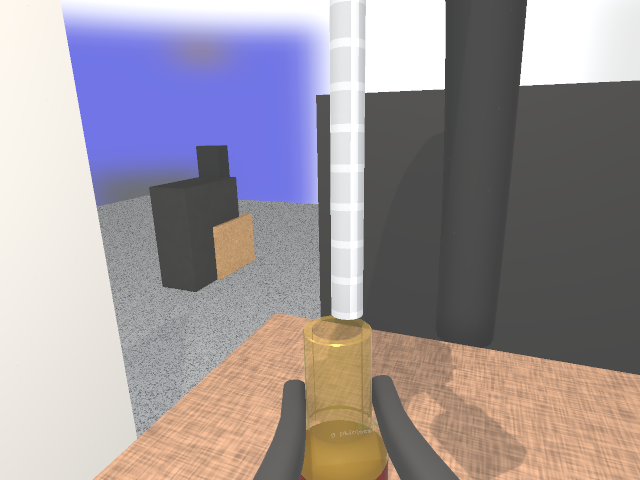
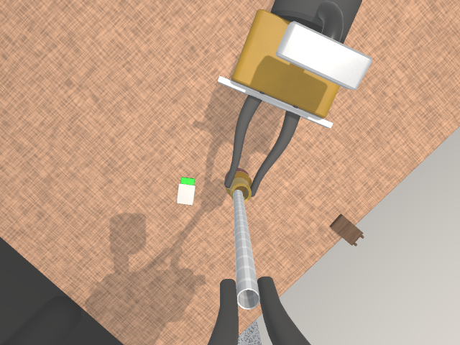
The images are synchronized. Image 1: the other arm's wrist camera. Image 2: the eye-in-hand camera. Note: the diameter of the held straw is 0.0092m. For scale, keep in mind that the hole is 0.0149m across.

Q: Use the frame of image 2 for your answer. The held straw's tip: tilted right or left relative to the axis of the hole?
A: Right

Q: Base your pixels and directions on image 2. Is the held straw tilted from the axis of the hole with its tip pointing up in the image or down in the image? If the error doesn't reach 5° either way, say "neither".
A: neither
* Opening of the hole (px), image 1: (337,328)
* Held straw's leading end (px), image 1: (347,313)
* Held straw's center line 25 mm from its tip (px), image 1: (347,229)
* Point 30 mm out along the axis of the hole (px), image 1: (334,228)
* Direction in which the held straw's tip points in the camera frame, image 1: [0.01, 0.98, 0.19]
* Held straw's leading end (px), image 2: (237,194)
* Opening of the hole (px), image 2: (241,193)
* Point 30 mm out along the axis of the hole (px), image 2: (243,201)
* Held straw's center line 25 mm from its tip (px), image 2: (238,201)
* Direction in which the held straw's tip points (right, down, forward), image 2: [0.00, -0.18, 0.98]
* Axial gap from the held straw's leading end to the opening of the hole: 4.0 mm
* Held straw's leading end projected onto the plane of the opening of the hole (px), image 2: (237,193)
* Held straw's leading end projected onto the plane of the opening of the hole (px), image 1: (347,326)
